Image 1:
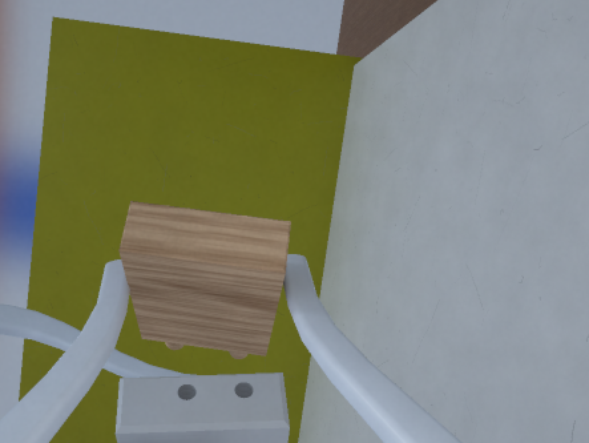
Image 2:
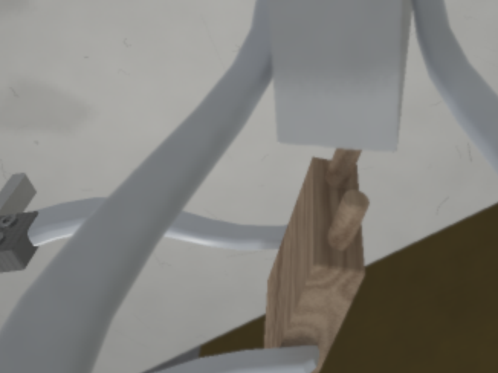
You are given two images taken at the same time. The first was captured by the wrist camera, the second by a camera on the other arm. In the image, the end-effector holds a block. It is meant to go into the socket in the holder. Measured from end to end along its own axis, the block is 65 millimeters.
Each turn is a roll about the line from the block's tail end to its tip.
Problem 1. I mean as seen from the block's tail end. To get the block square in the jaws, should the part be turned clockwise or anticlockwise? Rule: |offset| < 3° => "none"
Anticlockwise
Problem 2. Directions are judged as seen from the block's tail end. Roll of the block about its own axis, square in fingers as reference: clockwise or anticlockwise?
Clockwise
